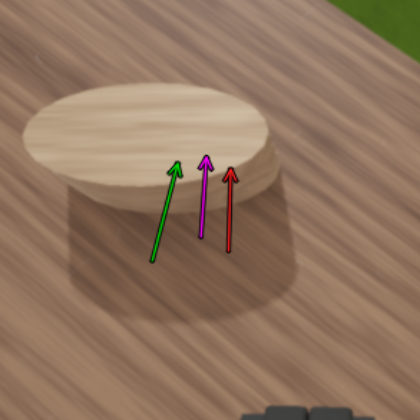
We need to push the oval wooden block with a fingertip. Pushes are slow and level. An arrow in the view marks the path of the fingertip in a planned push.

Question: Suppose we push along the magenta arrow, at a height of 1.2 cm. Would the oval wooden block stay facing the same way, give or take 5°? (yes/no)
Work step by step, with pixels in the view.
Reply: The push goes from (200, 237) to (206, 157).
In the view, it goes mostly up.
The center of mass is at (160, 151). Projected to the push's height, it's at (166, 159).
The push's line passes right of the center of mass.
Pushing up, right of the center of mass, turns it counterclockwise.
Answer: no
